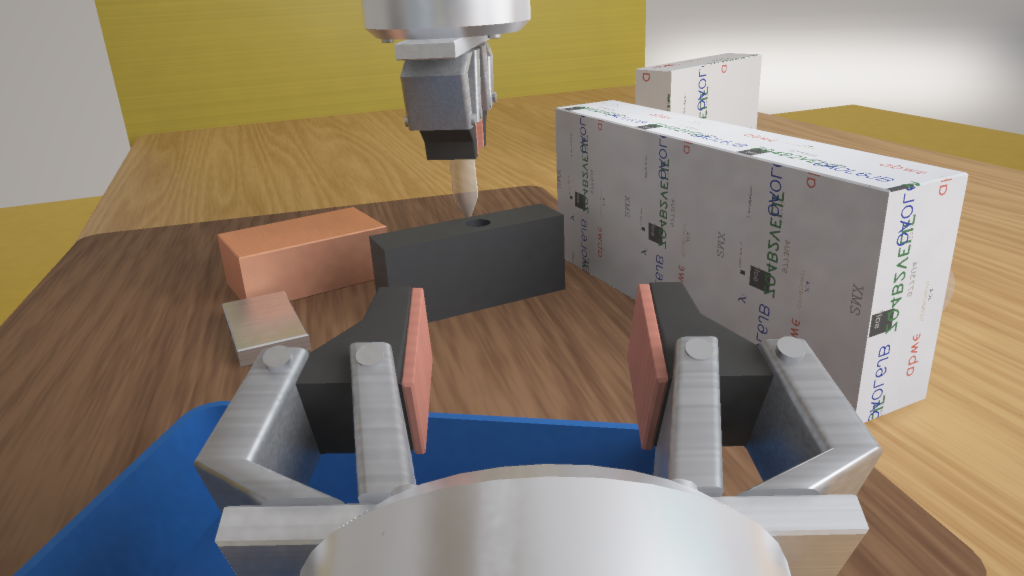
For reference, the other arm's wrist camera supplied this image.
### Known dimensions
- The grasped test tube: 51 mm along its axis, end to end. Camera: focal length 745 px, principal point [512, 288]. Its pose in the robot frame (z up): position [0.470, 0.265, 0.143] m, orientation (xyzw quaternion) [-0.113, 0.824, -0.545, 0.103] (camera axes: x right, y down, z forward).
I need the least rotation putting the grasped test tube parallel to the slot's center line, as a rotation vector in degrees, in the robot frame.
[11, 2, 0]
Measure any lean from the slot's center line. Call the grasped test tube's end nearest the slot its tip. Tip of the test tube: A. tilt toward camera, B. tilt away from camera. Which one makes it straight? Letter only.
A
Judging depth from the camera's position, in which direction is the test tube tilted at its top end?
Toward the camera's position
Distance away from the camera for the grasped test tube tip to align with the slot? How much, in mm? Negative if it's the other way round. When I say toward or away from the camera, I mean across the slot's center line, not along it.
-0.8
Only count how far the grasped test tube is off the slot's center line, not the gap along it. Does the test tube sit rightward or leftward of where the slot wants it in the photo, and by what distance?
Leftward, 4.3 mm
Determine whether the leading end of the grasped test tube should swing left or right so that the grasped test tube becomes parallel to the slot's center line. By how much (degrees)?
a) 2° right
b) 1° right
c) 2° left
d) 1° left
c
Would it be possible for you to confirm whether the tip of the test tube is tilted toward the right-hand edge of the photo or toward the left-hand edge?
It is tilted toward the right-hand edge.
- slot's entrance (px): [478, 222]
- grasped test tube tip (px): [468, 216]
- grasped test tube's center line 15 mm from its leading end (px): [464, 186]
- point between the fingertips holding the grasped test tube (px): [457, 152]
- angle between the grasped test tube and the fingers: 11°
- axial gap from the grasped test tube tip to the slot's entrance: 3.4 mm
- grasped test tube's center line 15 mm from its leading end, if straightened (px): [465, 184]
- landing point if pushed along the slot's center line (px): [468, 223]
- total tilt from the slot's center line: 11°
